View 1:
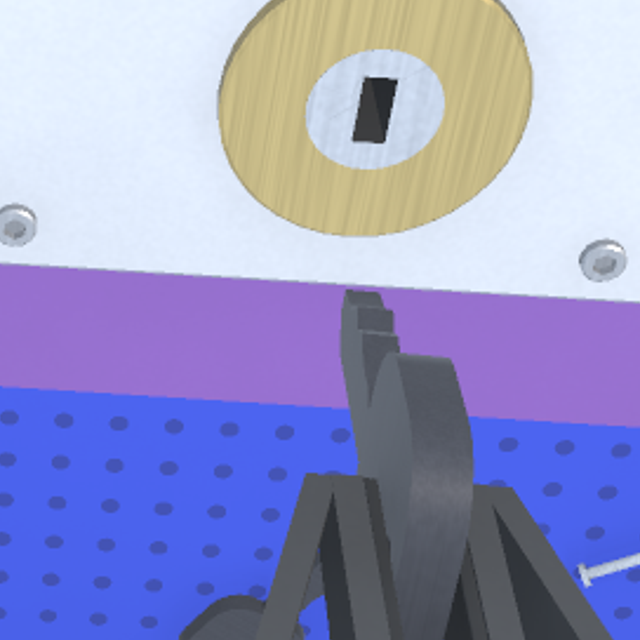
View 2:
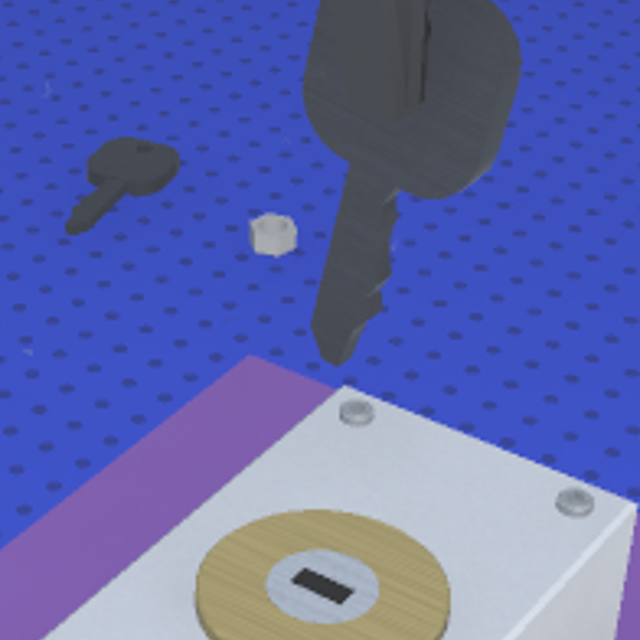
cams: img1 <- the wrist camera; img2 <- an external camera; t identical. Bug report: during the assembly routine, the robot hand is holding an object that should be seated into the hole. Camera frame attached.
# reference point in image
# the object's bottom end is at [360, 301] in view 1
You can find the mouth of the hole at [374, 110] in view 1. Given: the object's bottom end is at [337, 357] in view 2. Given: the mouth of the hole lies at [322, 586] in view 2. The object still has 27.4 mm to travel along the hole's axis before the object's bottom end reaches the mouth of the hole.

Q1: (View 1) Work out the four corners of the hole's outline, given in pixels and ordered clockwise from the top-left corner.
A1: [364, 76], [398, 78], [384, 143], [351, 141]
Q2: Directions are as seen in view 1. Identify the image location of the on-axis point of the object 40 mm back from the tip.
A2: [415, 578]
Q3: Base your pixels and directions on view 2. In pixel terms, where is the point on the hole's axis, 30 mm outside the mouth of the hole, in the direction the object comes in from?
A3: [336, 359]
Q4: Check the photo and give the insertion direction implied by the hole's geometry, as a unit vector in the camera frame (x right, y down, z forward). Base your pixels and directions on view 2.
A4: [0.01, 0.79, 0.61]
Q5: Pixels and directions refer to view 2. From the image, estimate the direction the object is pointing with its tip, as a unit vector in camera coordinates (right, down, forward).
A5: [-0.14, 0.75, 0.65]
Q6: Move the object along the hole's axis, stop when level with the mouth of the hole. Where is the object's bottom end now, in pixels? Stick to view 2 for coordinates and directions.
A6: [324, 561]
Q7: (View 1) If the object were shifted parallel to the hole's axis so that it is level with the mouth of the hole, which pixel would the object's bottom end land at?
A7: [329, 128]
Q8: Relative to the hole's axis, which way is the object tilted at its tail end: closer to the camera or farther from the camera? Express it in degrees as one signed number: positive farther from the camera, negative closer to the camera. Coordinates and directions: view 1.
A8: -9
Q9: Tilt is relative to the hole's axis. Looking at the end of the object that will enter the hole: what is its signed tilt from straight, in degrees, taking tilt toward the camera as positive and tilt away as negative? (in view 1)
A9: -9°
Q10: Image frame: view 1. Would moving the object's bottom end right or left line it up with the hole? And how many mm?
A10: right, 4.2 mm
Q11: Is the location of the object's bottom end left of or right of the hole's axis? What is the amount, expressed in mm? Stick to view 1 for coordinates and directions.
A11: left, 4.2 mm
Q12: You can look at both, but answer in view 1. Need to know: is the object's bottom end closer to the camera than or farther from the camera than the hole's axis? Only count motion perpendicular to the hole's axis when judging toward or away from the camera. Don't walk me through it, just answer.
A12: farther
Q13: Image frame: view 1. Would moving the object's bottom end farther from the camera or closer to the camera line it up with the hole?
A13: closer
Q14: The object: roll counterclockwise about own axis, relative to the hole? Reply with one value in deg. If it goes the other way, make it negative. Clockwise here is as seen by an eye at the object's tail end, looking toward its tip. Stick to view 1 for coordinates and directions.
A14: -1
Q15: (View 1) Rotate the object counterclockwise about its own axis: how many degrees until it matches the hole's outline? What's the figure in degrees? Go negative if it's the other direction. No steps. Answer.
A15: 1
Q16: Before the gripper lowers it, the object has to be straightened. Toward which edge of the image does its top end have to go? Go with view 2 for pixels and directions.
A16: Left
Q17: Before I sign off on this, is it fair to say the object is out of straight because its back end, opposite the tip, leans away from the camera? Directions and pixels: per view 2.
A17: No
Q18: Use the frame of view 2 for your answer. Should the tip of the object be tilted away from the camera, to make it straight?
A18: No
